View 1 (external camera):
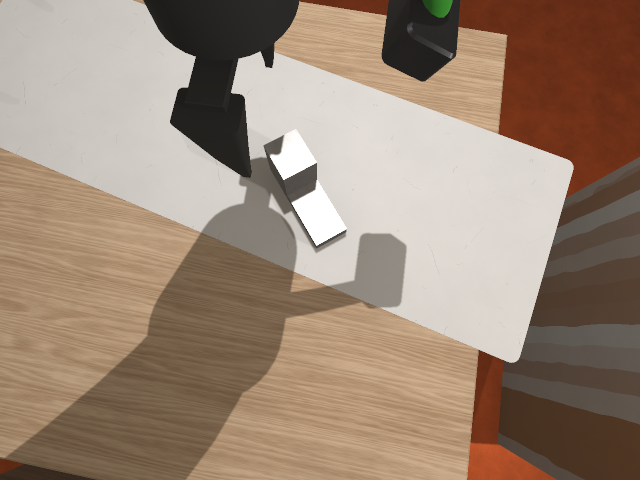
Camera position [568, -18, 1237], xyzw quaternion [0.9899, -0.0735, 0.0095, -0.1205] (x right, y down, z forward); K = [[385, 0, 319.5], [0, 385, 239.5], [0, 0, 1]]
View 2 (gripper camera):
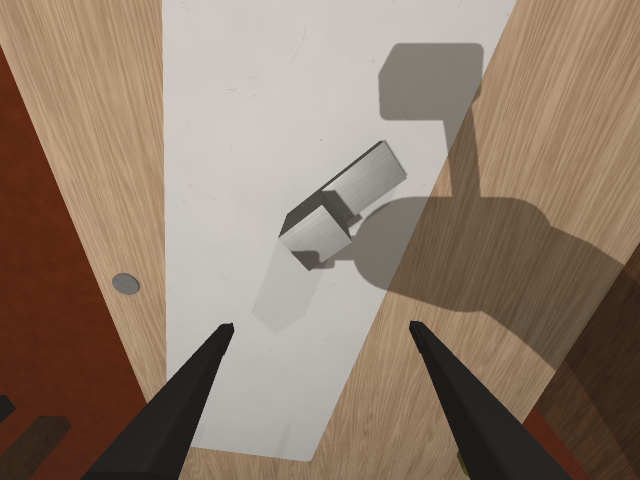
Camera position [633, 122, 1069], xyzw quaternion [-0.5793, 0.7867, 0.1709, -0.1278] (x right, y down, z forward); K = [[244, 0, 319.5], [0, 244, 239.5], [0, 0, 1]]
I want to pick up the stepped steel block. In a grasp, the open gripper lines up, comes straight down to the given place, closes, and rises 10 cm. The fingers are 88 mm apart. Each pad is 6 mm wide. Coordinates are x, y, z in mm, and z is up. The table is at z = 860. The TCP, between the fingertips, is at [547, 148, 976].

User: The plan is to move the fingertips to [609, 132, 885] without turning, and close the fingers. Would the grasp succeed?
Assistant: No

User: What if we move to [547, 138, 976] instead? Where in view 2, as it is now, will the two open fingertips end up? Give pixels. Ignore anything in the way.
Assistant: [251, 322] and [429, 320]
